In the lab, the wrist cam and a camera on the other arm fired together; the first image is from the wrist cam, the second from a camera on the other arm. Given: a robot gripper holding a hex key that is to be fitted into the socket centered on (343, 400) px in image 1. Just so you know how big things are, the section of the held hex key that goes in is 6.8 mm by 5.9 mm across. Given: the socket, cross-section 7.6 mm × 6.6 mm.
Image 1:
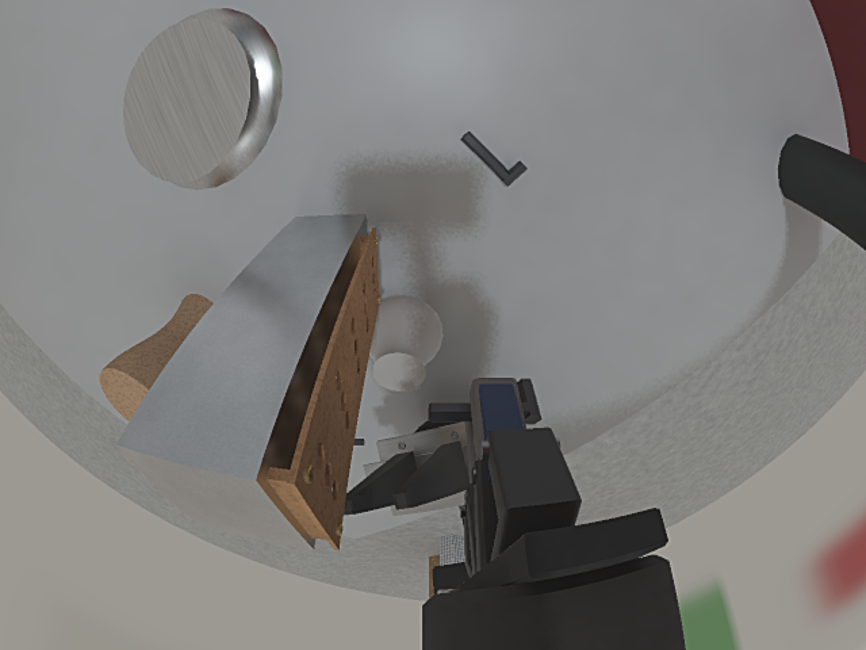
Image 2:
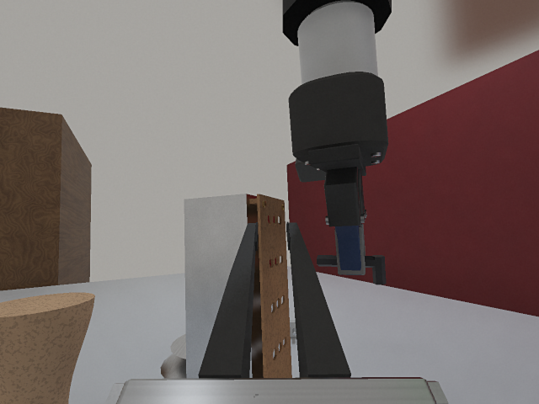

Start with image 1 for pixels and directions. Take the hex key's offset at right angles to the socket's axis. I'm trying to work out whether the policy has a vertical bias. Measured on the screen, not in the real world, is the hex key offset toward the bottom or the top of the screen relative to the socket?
Bottom
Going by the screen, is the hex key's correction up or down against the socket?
The correction is up on the screen.
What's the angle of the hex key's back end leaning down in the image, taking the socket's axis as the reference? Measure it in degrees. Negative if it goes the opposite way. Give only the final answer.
0.5
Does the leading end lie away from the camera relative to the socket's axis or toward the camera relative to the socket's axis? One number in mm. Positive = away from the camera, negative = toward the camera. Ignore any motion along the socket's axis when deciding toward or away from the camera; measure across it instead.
2.1
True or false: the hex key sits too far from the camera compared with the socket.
True
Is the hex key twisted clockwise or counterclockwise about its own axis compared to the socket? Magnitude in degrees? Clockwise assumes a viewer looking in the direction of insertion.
Hard to tell from this view: probably between 18.0 deg clockwise and 12.0 deg counterclockwise. I'd look again from closer, or from another side.
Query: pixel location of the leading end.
(428, 412)
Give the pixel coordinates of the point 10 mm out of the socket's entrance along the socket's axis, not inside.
(374, 402)
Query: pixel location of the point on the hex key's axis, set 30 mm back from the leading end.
(518, 411)
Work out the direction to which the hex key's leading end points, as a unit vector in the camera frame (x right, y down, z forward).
[-1.00, -0.03, -0.07]
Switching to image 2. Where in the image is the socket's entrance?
(276, 261)
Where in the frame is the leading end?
(317, 260)
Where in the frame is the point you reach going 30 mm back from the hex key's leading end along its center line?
(370, 261)
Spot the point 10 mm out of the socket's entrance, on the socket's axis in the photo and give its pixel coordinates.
(291, 261)
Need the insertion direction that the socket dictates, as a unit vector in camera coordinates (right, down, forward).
[-0.93, 0.07, 0.36]
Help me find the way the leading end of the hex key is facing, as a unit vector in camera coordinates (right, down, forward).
[-0.92, 0.05, 0.39]
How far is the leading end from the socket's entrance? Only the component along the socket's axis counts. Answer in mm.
27.4 mm
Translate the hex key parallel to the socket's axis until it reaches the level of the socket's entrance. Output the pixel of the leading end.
(274, 260)
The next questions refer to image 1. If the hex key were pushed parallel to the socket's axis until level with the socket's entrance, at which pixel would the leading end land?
(344, 409)
